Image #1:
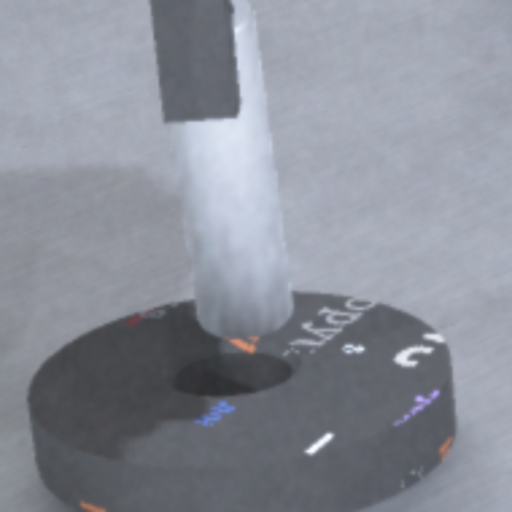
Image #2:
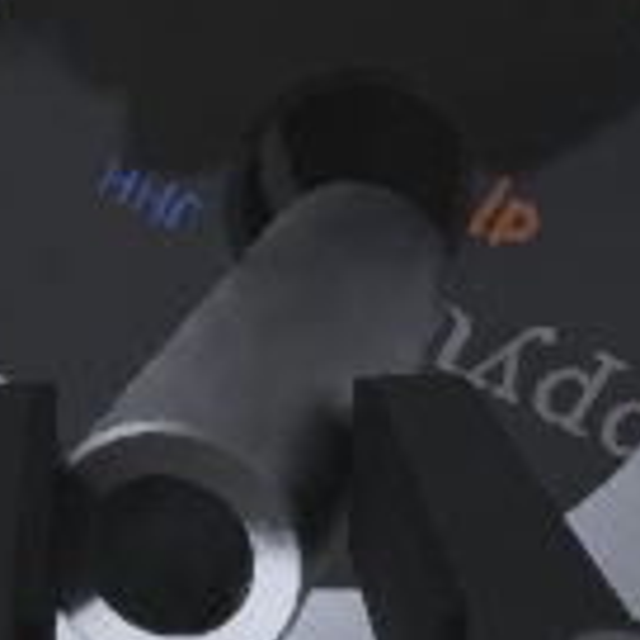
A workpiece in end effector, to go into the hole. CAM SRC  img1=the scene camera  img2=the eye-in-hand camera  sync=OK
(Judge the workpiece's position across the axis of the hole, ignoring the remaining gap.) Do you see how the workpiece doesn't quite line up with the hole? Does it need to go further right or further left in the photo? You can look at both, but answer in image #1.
It needs to go further left.
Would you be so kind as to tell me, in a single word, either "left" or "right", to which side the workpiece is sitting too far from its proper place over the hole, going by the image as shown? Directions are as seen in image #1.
right
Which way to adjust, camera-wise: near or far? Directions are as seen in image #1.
Far.
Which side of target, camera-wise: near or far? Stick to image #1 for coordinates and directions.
Near.
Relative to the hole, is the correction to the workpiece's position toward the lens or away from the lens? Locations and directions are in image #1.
Away from the lens
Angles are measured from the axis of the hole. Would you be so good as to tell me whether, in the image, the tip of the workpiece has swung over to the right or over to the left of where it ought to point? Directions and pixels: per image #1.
It has swung 2° over to the right.
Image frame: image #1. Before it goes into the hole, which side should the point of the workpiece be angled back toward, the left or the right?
It should be angled back toward the left.
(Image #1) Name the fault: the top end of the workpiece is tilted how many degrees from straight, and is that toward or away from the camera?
14 degrees toward the camera
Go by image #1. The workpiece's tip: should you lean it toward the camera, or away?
toward
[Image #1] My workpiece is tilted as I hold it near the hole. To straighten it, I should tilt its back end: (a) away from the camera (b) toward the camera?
a
